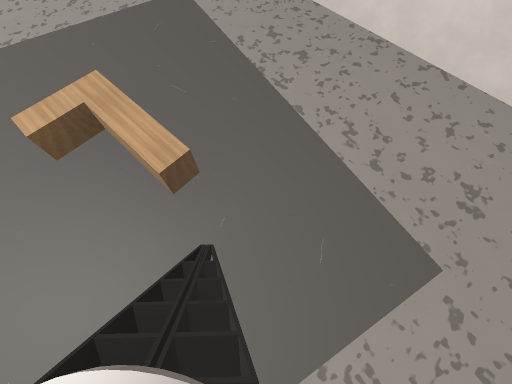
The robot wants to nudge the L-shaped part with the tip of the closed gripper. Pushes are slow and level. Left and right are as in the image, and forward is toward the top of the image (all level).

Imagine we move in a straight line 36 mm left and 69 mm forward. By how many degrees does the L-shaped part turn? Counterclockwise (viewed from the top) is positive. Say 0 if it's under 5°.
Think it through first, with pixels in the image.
The push goes from [207, 249] to [165, 152].
In the image, it goes mostly up.
The center of mass is at [113, 127]. Projected to the push's height, it's at [116, 131].
The push's line passes right of the center of mass.
Pushing up, right of the center of mass, turns it counterclockwise.
Answer: 9

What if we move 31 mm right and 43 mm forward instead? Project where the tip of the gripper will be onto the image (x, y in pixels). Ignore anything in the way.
[260, 184]

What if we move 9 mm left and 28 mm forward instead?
[197, 205]

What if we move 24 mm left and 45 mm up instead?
[131, 223]
